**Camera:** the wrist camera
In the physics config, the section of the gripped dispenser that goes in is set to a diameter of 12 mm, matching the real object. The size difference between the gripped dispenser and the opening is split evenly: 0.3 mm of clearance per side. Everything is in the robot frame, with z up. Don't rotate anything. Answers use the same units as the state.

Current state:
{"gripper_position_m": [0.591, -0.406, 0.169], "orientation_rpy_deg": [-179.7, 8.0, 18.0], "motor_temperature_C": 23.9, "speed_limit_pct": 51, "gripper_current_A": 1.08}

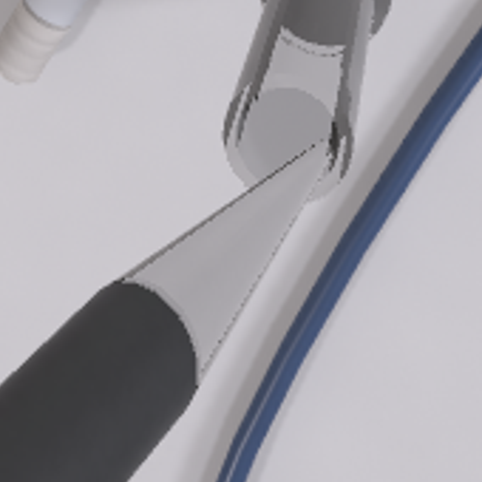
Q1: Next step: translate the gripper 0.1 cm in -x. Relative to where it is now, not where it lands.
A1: [-0.001, 0.000, 0.000]

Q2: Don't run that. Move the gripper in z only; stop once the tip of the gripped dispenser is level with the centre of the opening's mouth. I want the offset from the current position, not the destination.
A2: [0.000, 0.000, -0.002]

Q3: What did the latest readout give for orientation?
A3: [-179.7, 8.0, 18.0]
